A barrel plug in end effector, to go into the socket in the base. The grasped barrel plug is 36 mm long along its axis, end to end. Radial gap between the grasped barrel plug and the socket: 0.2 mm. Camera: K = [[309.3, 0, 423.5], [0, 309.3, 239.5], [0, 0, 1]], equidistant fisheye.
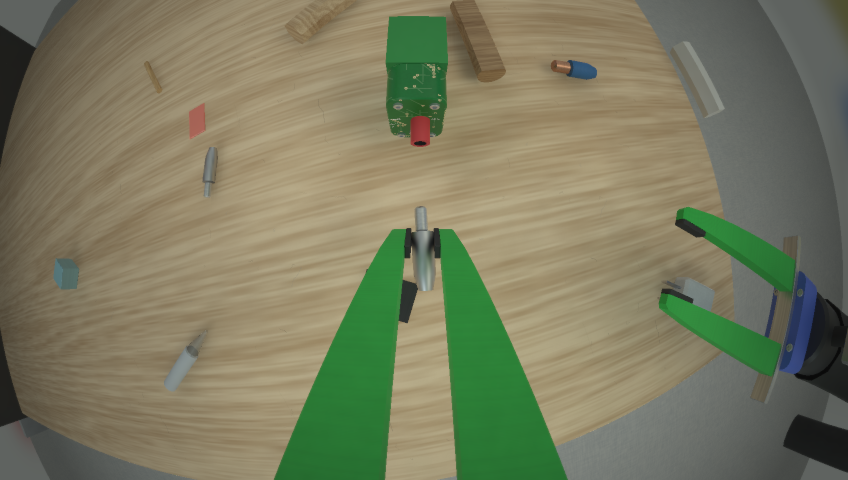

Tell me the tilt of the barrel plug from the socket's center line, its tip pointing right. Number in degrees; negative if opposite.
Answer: -4

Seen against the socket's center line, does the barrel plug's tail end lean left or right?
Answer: right

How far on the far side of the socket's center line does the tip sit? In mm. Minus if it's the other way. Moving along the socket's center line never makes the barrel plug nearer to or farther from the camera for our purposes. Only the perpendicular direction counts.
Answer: -1.1
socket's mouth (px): [420, 143]
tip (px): [420, 206]
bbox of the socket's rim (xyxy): [413, 141, 426, 145]
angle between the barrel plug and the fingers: 59 degrees
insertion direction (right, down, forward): [0.00, -1.00, 0.07]
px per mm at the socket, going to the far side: 0.8
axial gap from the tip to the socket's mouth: 30.0 mm
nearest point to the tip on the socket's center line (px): [420, 207]
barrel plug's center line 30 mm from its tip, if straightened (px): [420, 276]
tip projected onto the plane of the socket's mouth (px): [420, 142]
